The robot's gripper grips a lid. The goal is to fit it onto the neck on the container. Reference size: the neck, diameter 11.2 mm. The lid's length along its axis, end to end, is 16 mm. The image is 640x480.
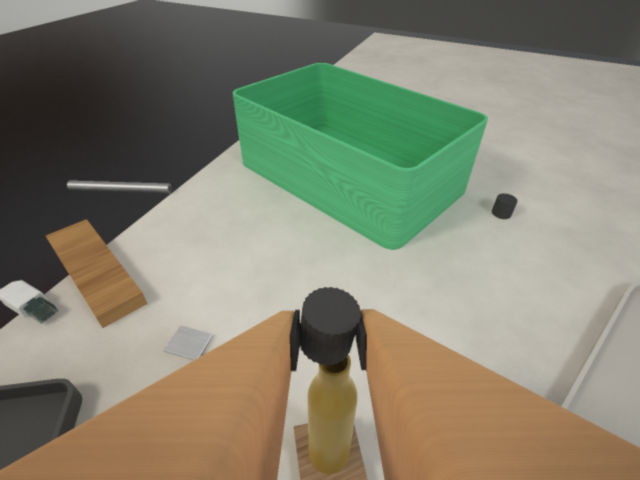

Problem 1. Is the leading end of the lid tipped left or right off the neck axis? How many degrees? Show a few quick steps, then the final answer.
Leading end at (325, 340)
10 mm back along its center line: (329, 321)
If it were straight, that would be at (325, 321)
The difference has a component of 3.3 px right
At about 3.34 px/mm, that's 3.3 / 3.34 = 1.0 mm
Its tail end leans asin(1.0 / 10) = 6° that way, so its leading end points left
Final answer: Left, 6 degrees

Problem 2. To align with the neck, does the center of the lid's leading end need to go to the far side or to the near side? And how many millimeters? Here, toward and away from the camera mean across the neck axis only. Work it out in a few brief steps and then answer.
Leading end at (325, 340), neck at (334, 360)
Gap along the axis ≈ 14.0 mm
Pushed straight on, it lands at (324, 364)
Its miss has a component of 3.6 px to the near side
Scale that way ≈ 2.64 px/mm
Offset = 3.6 / 2.64 = 1.4 mm
Final answer: Far side, 1.4 mm

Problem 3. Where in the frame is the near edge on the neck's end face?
(334, 376)

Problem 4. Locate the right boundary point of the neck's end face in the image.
(351, 361)

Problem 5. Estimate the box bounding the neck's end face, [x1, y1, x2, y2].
[318, 346, 350, 376]

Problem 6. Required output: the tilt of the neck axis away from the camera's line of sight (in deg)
31 degrees

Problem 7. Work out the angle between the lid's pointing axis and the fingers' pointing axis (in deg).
58 degrees

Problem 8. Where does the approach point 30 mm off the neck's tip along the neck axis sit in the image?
(338, 305)

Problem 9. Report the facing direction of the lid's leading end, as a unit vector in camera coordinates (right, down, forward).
[-0.12, 0.73, 0.67]
